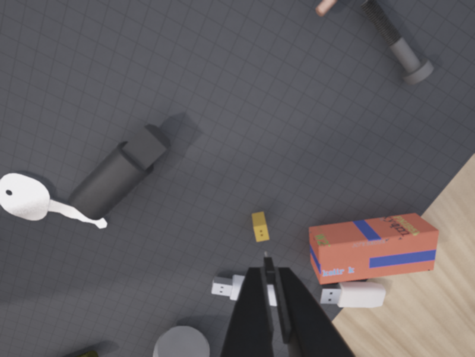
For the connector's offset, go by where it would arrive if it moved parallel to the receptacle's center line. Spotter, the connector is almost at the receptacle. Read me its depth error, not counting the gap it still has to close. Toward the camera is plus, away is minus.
-1 mm

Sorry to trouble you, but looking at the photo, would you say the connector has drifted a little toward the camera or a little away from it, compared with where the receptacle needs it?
away

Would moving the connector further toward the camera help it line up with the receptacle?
Yes

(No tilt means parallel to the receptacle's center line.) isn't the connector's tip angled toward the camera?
no

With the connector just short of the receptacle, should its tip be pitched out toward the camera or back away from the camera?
Out toward the camera

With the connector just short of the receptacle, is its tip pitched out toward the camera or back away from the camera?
Back away from the camera
